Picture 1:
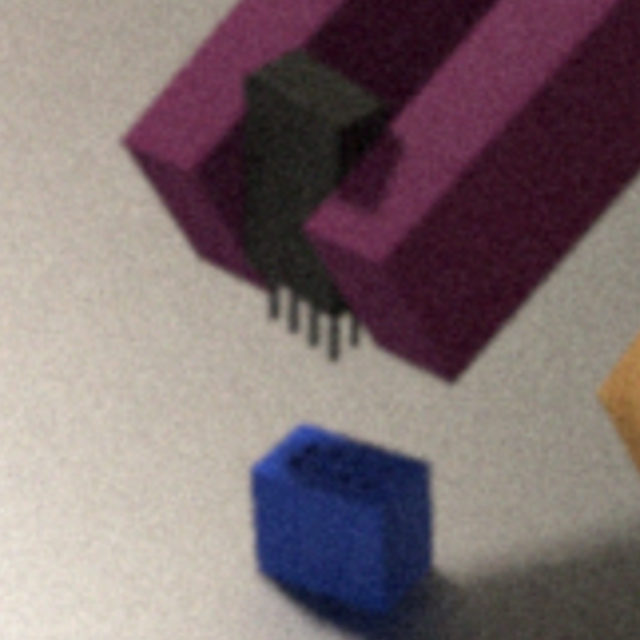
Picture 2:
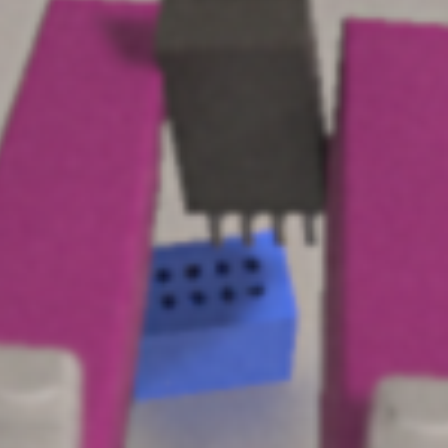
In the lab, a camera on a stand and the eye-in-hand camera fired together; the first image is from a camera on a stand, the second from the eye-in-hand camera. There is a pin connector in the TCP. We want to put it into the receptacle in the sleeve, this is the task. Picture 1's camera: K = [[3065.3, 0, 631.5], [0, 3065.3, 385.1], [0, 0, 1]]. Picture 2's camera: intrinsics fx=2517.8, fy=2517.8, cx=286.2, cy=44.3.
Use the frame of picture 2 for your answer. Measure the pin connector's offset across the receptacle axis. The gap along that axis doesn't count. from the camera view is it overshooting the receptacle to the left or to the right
to the right
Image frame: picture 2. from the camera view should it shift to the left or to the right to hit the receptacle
to the left
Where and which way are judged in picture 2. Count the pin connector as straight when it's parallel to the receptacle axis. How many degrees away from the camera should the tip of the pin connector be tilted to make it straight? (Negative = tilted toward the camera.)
4°
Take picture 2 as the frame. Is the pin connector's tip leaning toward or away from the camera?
It's leaning toward the camera.
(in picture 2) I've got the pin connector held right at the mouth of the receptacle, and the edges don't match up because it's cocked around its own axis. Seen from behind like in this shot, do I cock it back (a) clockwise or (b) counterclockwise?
b
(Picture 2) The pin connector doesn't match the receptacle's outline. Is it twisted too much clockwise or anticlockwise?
clockwise
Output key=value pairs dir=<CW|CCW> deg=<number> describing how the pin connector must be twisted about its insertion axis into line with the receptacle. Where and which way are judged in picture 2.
dir=CCW deg=14
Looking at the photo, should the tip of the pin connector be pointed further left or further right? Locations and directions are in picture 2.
It should be pointed further left.
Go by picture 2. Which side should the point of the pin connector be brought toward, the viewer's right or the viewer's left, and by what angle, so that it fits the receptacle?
The viewer's left, 8°
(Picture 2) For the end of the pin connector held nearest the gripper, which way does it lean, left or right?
left
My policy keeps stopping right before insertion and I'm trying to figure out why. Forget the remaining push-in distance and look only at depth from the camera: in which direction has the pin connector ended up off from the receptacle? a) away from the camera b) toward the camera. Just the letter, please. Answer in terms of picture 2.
b
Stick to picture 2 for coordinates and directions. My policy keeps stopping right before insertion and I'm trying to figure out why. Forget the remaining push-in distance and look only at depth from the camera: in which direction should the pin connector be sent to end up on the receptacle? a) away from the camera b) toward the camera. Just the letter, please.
a
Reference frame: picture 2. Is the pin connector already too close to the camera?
Yes
